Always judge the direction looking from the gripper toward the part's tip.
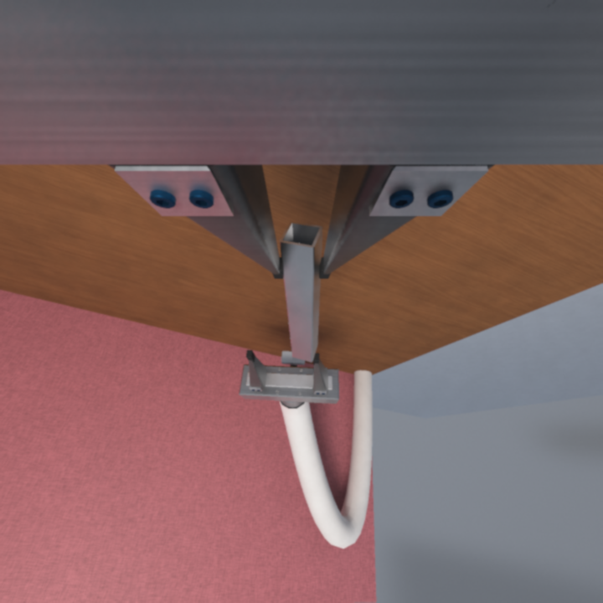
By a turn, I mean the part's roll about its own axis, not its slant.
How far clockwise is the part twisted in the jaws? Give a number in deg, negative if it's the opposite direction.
17
